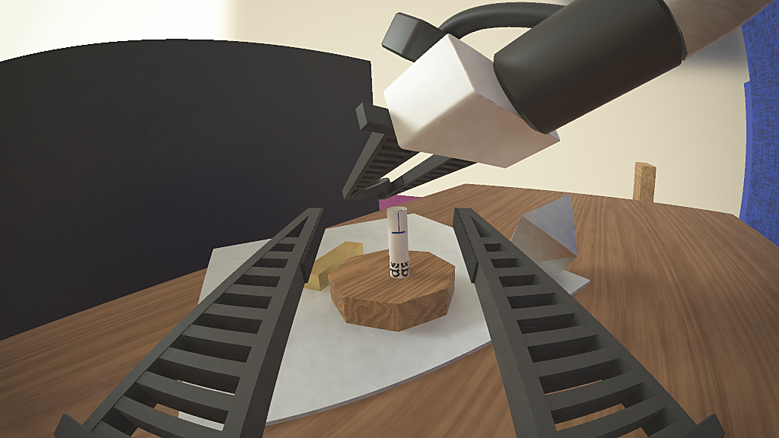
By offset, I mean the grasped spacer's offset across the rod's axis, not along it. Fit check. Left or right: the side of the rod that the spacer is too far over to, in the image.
Left
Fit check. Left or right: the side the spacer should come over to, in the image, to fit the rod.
Right
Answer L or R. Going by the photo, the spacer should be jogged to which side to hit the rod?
R
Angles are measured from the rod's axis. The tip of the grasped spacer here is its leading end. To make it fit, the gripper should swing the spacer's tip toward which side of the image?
Left
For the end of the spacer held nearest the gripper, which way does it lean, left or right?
left
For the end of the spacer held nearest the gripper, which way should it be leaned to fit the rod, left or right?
right
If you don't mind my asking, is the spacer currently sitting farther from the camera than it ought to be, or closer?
farther
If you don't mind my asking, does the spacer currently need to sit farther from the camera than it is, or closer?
closer
